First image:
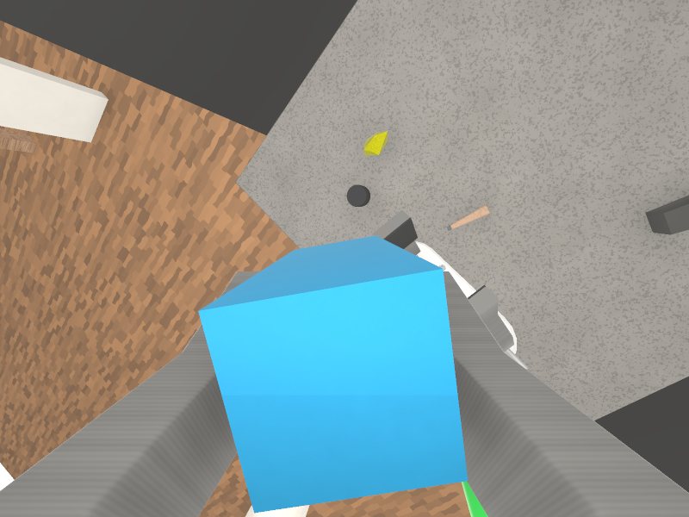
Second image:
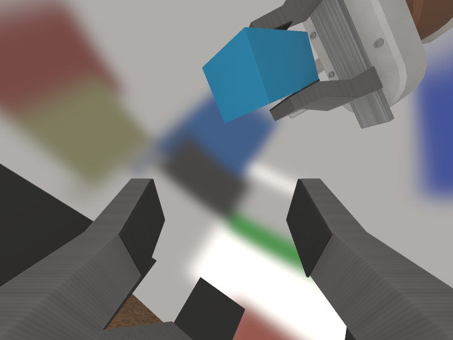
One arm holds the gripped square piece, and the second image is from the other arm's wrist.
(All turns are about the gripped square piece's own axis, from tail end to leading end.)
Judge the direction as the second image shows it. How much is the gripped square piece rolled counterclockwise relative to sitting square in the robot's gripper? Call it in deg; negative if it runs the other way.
-10
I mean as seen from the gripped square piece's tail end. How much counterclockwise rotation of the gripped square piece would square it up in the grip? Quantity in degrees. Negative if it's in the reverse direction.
-10
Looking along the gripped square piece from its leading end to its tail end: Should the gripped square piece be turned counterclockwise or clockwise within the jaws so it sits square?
counterclockwise
